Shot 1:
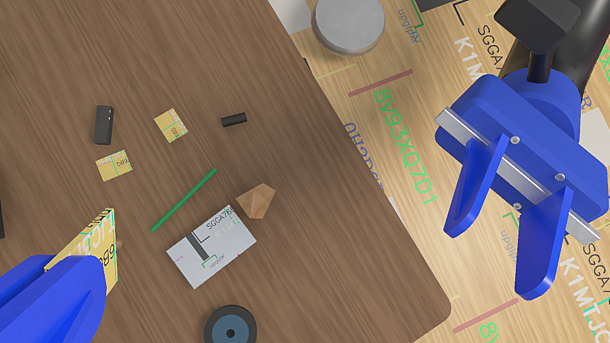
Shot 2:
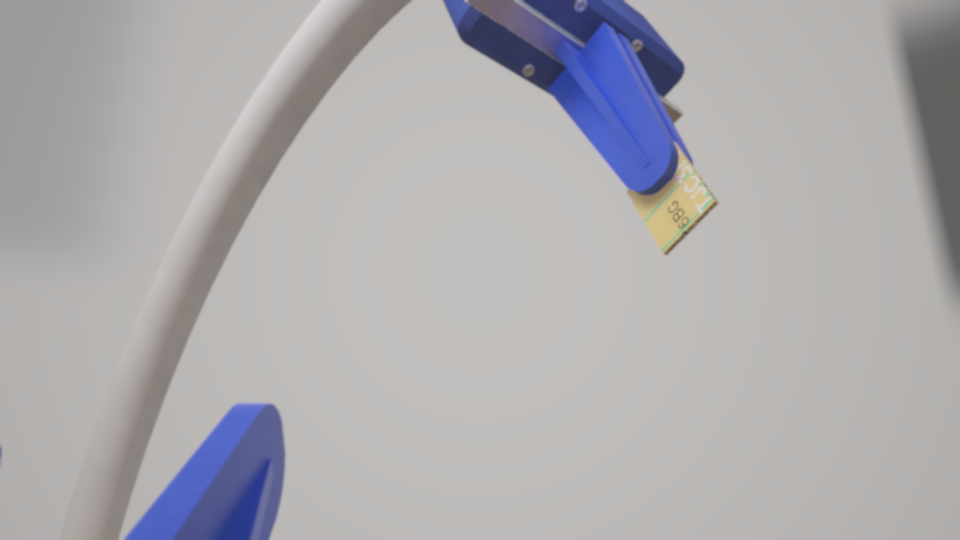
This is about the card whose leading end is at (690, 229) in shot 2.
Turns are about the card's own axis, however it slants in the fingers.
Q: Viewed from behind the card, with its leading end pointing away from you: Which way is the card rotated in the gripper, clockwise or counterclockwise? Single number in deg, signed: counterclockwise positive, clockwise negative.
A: -5
